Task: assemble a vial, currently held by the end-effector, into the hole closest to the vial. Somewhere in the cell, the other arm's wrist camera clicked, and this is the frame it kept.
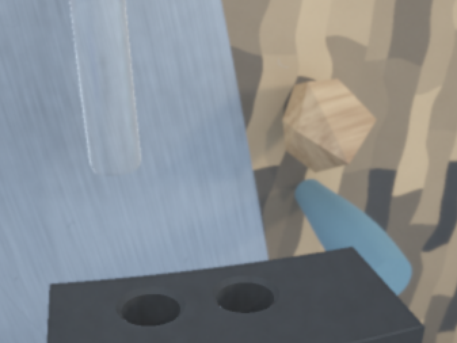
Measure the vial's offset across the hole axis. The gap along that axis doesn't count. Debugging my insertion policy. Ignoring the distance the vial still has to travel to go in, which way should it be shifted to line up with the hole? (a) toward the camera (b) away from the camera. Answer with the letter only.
a

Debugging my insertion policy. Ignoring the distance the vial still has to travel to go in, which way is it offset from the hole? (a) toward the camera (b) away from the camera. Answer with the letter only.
b

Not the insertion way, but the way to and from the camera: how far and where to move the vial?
3.5 mm closer to the camera

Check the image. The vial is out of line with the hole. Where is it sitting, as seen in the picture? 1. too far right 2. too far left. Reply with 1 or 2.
2

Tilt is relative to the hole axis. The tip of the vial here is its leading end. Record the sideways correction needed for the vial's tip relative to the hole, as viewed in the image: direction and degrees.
Left, 2.7°

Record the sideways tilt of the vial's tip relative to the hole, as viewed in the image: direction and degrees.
Right, 2.7°
